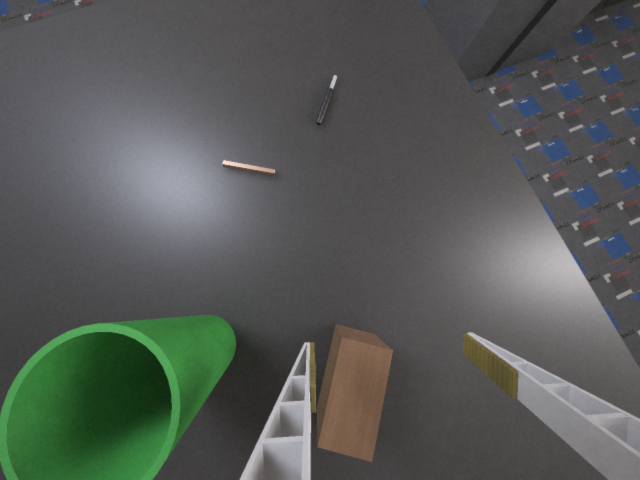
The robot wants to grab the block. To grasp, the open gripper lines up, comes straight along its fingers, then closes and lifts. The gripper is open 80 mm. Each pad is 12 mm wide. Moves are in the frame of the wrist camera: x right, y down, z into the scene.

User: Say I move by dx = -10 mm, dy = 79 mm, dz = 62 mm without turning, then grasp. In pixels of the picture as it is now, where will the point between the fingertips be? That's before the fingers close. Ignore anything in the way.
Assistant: (353, 410)

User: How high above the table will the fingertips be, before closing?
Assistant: 11 mm

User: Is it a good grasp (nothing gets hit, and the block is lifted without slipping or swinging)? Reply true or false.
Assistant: true

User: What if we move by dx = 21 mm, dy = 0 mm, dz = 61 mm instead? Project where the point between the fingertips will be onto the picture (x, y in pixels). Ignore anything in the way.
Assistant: (392, 312)

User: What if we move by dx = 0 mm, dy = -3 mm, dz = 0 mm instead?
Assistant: (389, 343)

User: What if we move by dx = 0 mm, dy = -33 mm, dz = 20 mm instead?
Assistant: (379, 280)

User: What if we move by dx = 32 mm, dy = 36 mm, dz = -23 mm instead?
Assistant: (477, 453)
